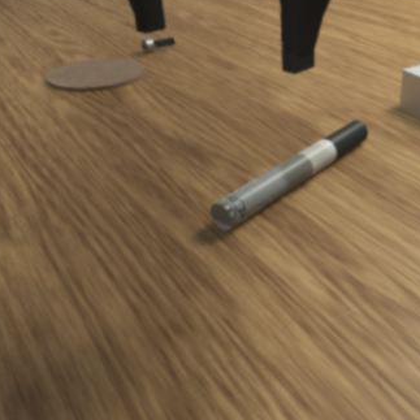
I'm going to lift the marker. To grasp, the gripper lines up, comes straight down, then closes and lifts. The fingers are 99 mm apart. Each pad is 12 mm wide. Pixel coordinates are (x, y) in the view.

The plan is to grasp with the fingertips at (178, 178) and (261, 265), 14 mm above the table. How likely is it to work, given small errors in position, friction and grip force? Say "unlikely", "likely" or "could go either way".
unlikely
